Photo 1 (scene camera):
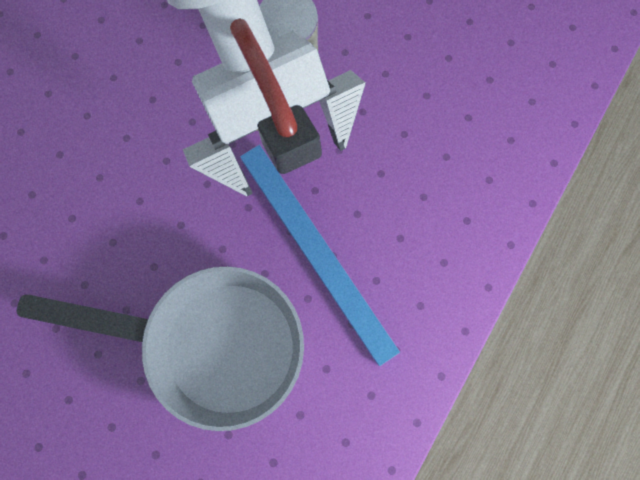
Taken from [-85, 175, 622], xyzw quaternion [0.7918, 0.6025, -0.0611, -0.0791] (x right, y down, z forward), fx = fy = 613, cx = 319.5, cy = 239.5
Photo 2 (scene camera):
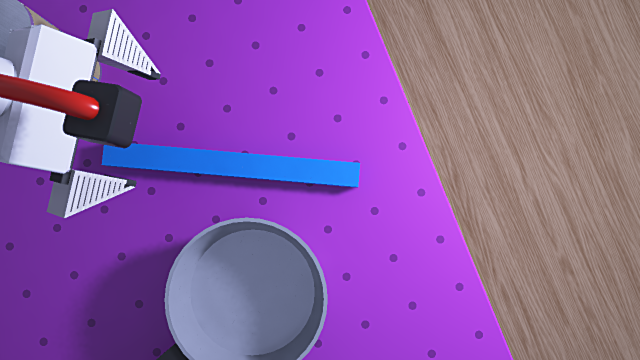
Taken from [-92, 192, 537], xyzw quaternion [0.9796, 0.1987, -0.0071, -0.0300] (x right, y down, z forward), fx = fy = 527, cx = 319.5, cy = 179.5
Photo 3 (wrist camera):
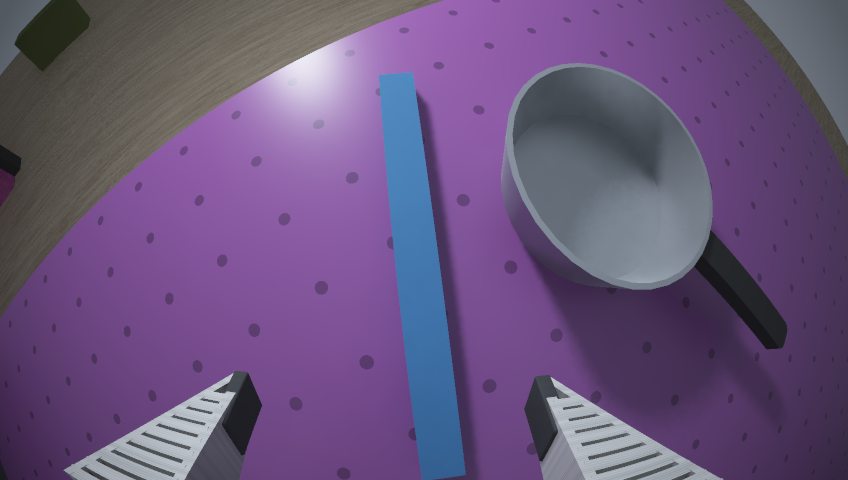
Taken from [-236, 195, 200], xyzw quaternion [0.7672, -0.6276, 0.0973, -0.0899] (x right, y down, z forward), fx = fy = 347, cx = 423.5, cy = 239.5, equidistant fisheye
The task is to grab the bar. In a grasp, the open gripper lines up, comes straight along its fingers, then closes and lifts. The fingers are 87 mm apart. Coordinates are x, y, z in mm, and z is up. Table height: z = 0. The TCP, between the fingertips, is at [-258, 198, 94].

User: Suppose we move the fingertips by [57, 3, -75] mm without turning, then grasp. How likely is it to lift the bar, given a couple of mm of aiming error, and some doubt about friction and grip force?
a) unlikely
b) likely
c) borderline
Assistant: c

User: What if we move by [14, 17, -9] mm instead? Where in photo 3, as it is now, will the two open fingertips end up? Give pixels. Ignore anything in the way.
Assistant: [233, 335] and [479, 343]

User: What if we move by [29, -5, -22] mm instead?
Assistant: [306, 311] and [535, 311]

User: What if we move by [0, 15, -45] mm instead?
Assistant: [267, 365] and [461, 371]

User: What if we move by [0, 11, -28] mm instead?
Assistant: [261, 371] and [479, 378]

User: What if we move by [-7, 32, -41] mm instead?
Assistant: [231, 368] and [422, 380]

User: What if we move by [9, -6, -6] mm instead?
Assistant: [282, 367] and [543, 366]

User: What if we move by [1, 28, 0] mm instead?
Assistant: [189, 359] and [443, 377]

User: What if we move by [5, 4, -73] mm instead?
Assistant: [309, 357] and [476, 359]
